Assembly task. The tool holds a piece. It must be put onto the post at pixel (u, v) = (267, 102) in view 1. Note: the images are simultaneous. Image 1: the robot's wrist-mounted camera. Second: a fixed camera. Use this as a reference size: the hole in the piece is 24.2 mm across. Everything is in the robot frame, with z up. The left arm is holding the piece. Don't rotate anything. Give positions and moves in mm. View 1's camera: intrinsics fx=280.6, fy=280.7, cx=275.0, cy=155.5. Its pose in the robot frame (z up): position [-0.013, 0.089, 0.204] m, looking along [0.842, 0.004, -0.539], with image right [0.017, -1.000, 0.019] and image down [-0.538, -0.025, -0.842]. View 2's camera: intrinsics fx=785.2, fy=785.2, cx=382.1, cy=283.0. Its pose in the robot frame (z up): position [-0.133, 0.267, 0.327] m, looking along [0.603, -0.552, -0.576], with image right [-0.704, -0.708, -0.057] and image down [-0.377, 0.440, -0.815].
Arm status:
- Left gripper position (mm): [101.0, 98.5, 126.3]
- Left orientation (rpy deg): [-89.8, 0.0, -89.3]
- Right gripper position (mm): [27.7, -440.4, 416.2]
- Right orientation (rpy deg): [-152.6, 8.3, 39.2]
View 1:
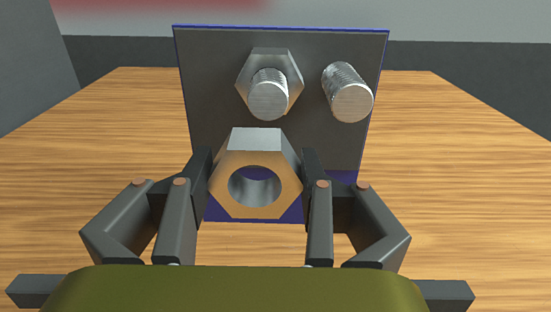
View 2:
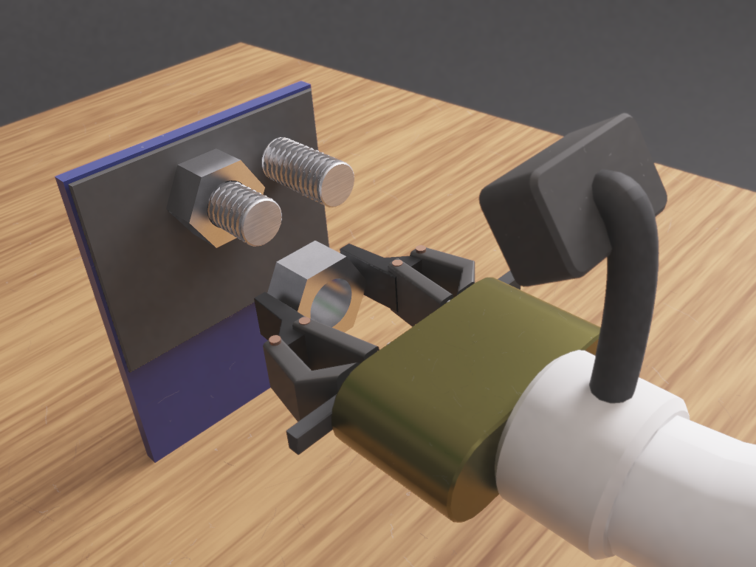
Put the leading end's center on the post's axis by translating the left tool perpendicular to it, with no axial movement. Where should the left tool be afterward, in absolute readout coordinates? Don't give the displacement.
[101.0, 94.5, 146.8]
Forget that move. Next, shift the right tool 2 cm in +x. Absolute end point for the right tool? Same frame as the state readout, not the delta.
[47.7, -440.4, 416.2]
